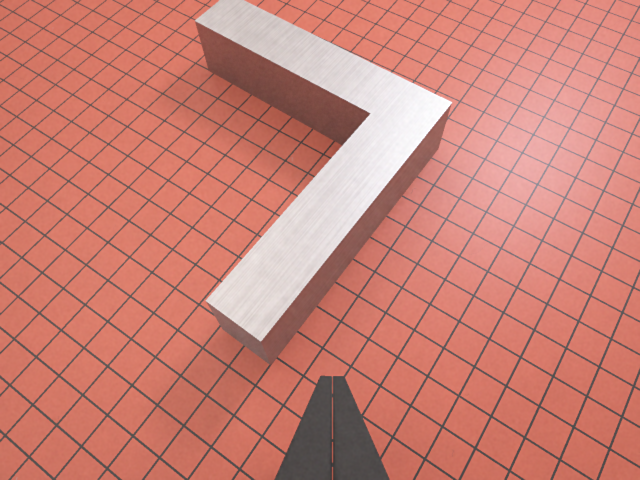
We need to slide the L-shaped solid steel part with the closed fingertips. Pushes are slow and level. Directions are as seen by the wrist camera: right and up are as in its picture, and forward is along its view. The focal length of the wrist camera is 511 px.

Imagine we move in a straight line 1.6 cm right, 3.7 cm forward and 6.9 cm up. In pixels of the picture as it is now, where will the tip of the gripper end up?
(369, 193)

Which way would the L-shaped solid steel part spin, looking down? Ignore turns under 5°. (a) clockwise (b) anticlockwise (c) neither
c
